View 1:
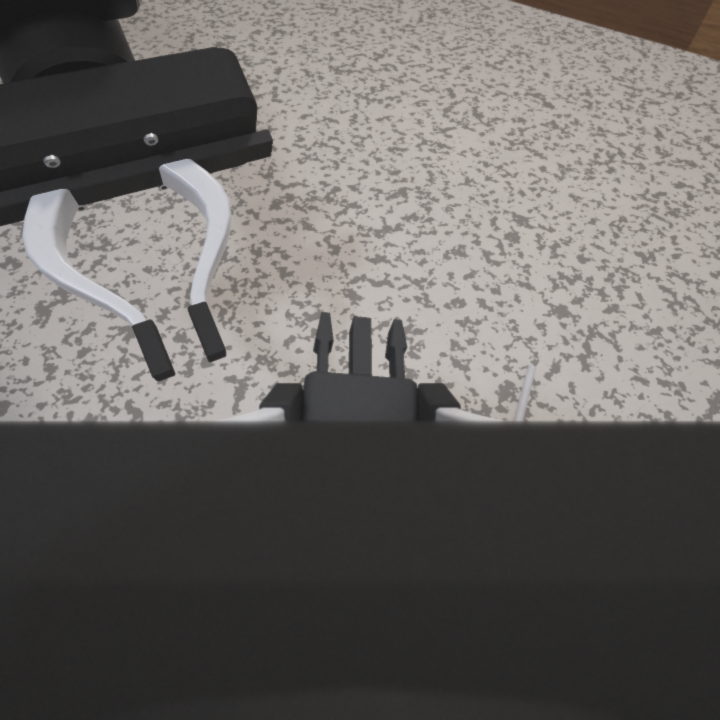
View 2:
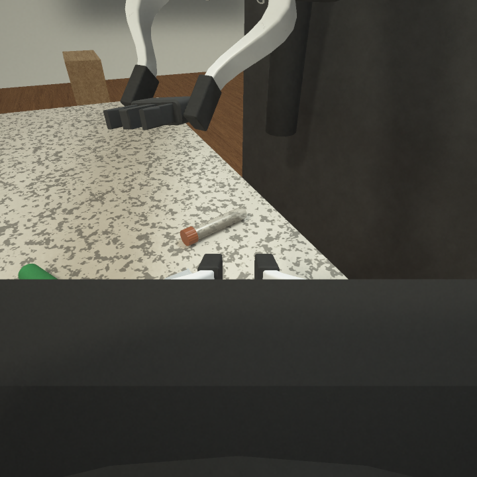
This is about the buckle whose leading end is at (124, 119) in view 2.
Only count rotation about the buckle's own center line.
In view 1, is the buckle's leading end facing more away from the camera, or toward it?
away
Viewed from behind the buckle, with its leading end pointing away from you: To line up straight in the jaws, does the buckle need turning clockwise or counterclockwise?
counterclockwise
